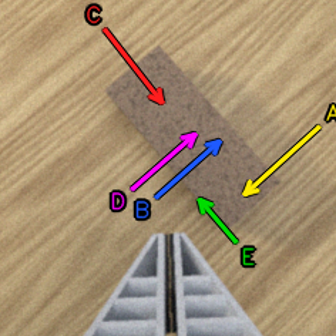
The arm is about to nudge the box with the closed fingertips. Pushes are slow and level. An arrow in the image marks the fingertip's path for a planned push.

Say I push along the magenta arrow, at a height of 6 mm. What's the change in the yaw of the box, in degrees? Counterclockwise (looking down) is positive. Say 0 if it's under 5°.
0
